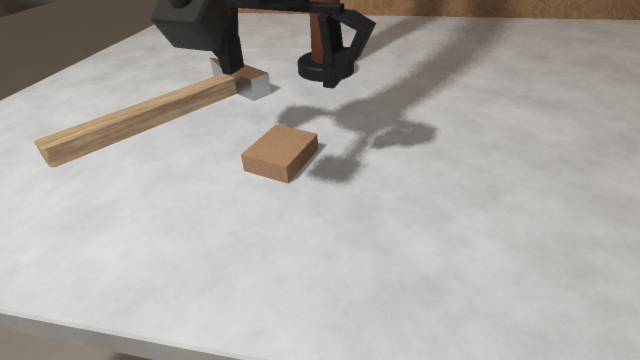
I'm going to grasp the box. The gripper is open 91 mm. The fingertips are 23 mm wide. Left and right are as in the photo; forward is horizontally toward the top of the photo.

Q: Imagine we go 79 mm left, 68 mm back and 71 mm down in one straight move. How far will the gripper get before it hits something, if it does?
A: All the way
